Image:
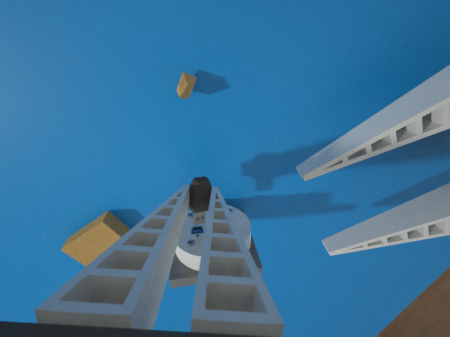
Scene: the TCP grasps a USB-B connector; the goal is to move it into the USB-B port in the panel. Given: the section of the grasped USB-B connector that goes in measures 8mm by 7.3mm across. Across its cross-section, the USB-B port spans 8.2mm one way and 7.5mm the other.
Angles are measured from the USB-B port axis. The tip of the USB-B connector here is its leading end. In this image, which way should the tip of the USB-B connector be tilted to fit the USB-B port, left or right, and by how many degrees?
Right, 9 degrees
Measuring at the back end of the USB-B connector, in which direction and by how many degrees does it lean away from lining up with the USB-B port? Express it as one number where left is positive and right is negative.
-9°
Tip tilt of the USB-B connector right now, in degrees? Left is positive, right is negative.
+9°
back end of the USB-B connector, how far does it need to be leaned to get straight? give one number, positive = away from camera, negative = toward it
-3°
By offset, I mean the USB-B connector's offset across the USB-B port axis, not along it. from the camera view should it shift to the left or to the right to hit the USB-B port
to the left
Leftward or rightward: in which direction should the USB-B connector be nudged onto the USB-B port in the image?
Leftward
